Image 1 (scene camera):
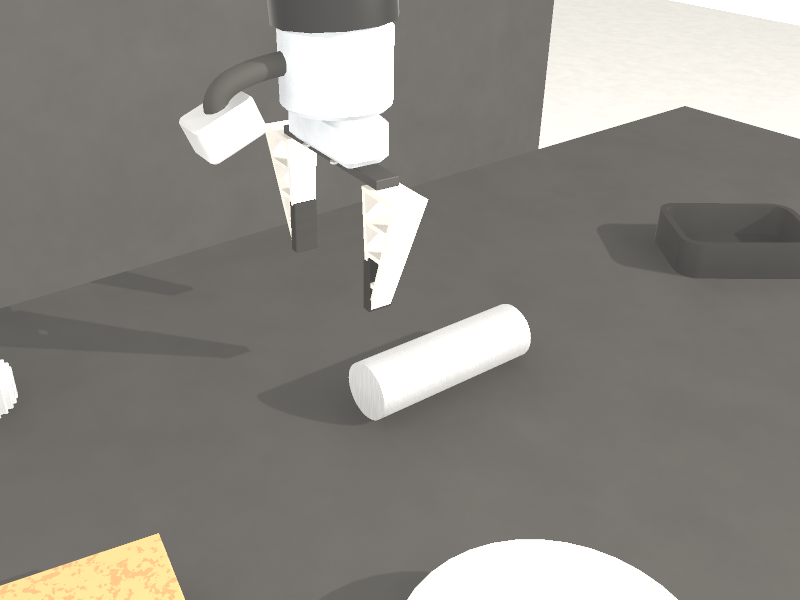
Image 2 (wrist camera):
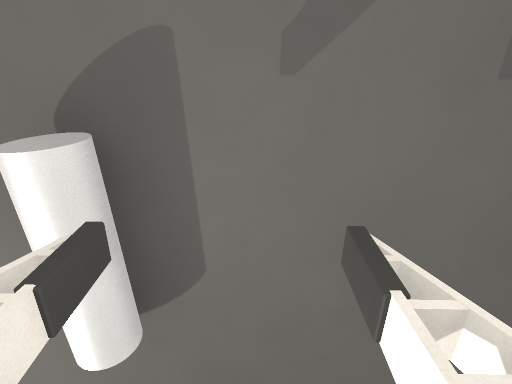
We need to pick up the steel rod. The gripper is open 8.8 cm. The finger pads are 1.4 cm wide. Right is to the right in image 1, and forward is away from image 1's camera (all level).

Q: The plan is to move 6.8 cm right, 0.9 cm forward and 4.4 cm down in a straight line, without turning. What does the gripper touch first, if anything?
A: The steel rod
